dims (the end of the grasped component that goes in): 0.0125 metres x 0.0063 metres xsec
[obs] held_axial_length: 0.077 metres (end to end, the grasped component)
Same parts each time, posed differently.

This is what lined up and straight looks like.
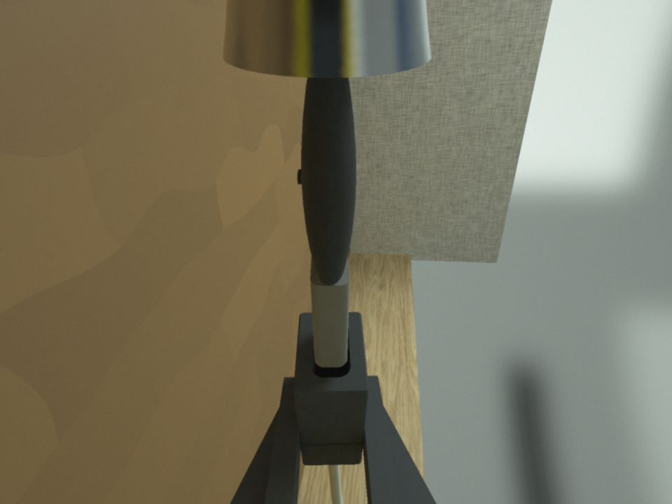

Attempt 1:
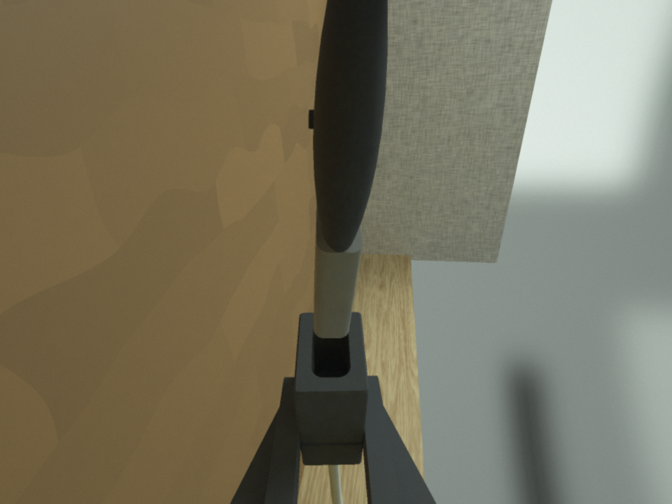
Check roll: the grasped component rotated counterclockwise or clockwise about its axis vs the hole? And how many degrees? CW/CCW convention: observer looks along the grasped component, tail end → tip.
Counterclockwise, 1°

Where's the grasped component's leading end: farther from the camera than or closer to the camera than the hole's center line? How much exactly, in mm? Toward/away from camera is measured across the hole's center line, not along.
0 mm

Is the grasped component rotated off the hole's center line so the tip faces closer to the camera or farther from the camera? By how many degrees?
Farther, 7°

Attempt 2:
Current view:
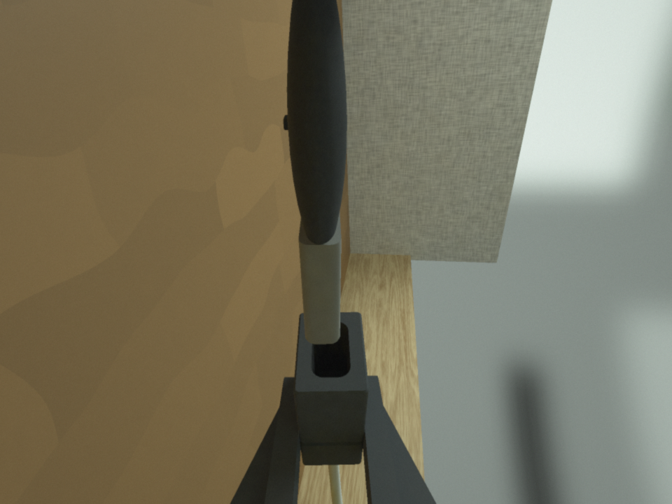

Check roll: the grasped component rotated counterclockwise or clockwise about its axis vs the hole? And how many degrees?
0°

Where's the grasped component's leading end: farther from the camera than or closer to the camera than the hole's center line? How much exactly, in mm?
0 mm

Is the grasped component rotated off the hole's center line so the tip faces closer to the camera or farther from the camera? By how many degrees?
Closer, 2°

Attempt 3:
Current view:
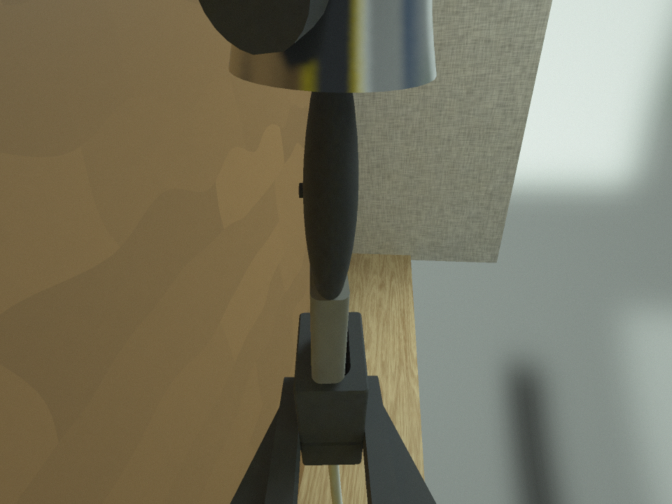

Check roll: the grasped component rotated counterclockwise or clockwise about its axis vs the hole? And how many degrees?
Counterclockwise, 2°

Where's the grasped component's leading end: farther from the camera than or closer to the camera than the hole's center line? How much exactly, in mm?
Closer, 3 mm

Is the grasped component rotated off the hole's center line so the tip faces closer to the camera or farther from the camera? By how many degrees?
Closer, 2°

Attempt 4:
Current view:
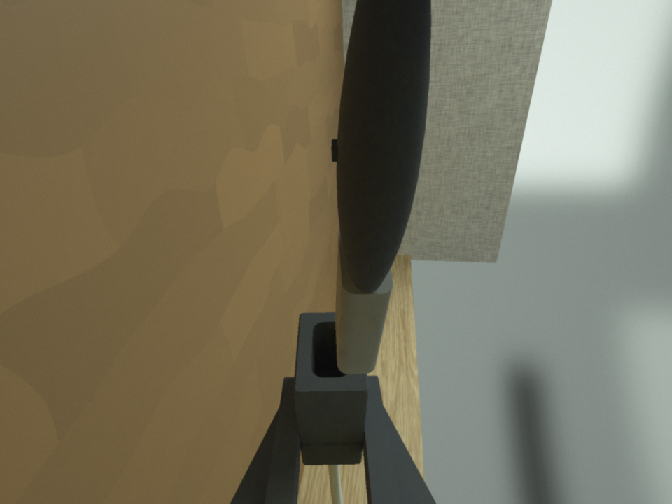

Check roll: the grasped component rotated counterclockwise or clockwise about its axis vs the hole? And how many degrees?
Counterclockwise, 1°

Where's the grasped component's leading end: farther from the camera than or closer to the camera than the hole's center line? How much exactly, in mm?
Closer, 7 mm

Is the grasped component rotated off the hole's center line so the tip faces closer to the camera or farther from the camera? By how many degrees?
Farther, 8°

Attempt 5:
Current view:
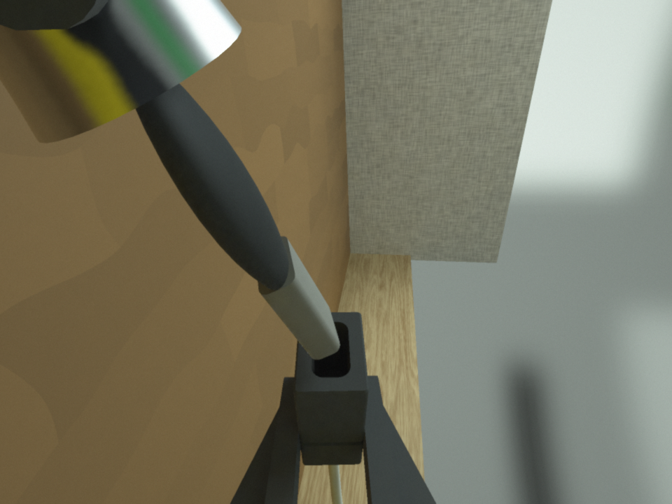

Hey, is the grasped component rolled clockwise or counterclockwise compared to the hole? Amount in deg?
Counterclockwise, 12°

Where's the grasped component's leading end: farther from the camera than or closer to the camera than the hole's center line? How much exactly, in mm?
Farther, 1 mm

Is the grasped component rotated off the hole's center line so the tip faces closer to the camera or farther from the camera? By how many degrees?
Farther, 6°

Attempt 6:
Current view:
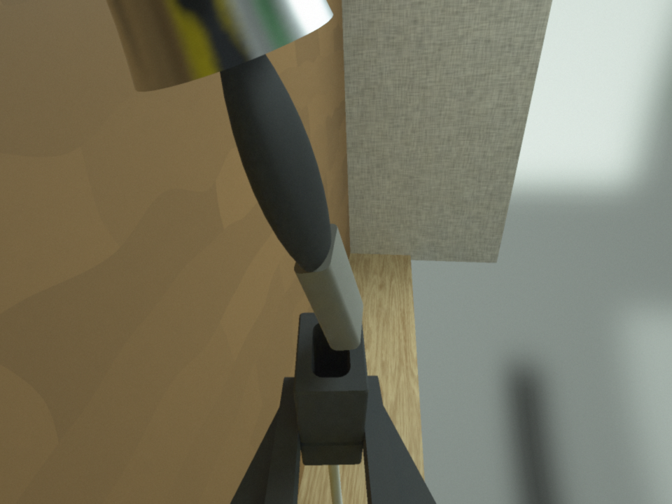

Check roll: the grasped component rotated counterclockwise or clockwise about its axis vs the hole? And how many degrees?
Clockwise, 8°

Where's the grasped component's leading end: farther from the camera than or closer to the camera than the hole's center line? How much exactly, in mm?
Farther, 3 mm

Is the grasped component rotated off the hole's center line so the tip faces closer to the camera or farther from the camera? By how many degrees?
Farther, 2°

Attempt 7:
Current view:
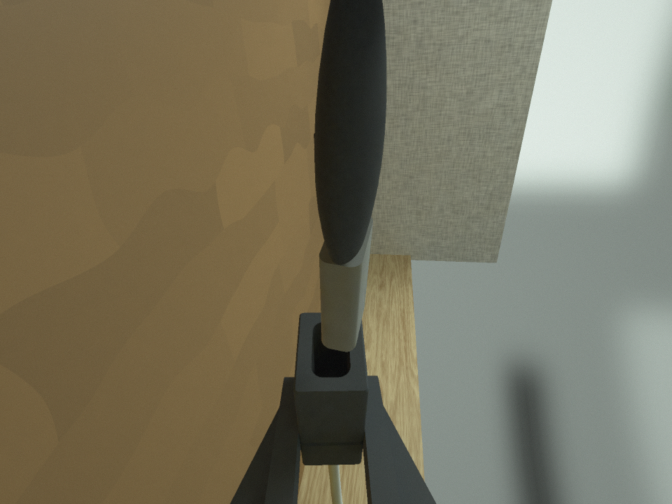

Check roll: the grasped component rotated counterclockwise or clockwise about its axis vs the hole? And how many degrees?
Clockwise, 14°

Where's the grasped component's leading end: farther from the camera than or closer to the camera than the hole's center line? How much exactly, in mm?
Closer, 1 mm

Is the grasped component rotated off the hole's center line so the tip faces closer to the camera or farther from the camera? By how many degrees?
Farther, 5°
